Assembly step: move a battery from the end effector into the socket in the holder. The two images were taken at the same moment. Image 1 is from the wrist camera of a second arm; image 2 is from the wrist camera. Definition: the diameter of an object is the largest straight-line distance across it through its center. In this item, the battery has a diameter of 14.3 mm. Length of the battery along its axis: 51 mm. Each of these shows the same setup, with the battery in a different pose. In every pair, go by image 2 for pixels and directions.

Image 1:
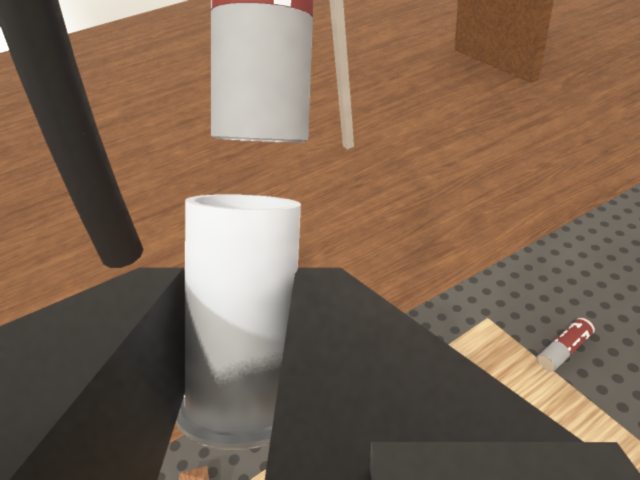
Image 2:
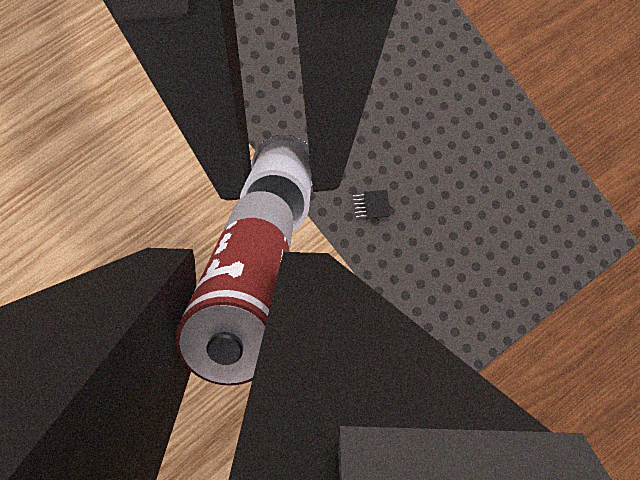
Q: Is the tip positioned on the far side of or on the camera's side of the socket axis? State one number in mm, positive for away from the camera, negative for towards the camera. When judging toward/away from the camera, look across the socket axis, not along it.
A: +1

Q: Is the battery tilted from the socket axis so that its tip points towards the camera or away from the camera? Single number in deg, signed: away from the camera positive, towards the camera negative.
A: +1

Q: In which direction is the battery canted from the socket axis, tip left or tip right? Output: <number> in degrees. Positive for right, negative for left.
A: 0

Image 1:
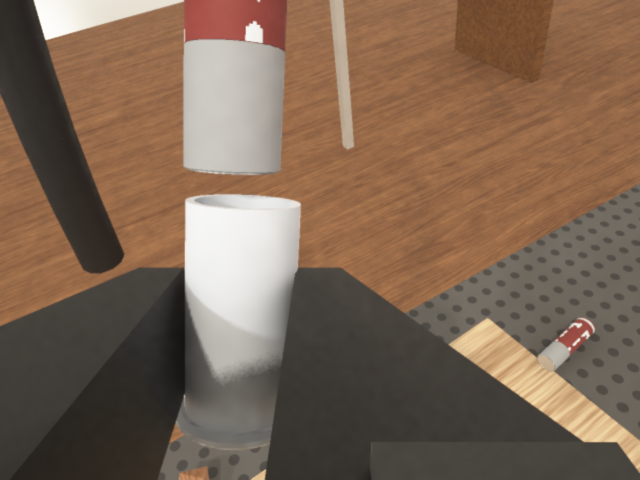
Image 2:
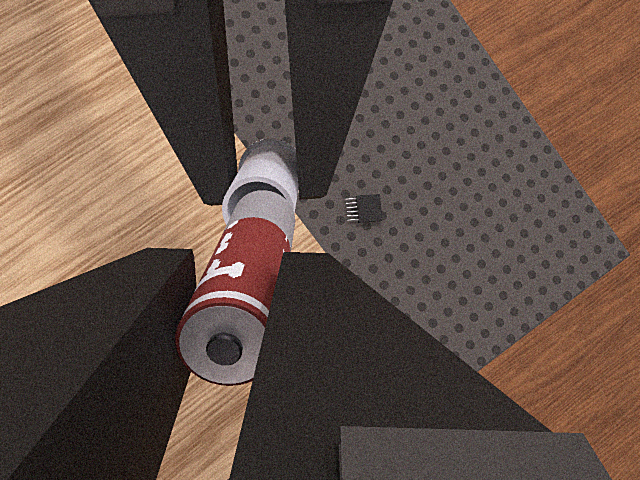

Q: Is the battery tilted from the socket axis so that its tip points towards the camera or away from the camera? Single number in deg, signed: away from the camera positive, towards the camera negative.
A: 0

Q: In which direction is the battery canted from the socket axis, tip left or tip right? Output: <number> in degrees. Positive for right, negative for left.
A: 0
